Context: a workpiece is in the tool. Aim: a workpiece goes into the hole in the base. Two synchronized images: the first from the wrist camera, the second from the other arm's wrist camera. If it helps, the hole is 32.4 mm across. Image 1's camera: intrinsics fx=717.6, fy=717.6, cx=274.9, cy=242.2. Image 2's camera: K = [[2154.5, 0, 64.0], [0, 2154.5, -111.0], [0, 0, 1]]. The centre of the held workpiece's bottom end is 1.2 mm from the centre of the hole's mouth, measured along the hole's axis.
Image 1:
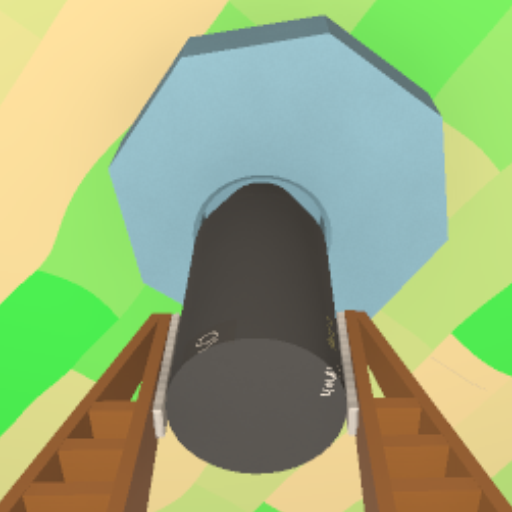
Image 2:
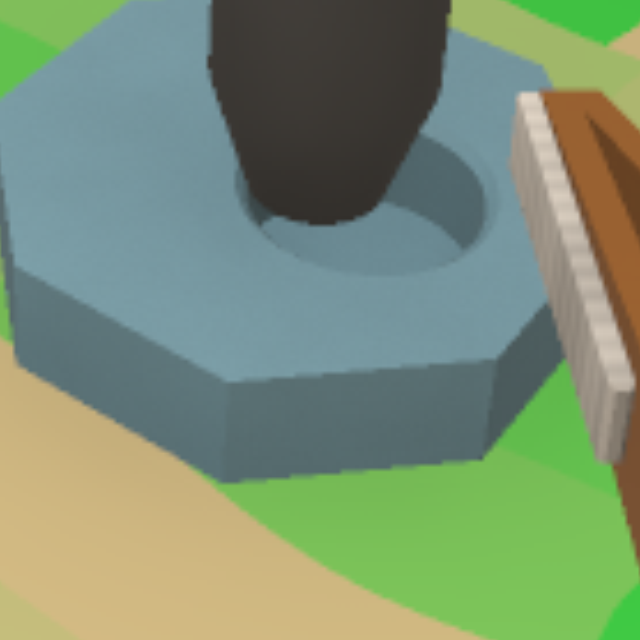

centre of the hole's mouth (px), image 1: (262, 238)
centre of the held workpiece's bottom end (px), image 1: (261, 216)
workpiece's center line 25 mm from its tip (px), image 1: (260, 270)
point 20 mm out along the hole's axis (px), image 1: (261, 281)
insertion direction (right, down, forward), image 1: [0.00, -0.50, 0.86]
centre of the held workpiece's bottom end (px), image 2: (315, 178)
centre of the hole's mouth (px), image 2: (366, 186)
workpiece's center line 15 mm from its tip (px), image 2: (322, 90)
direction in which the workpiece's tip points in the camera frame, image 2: [0.00, 0.84, 0.54]
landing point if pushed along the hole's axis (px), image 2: (314, 185)
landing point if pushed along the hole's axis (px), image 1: (261, 214)
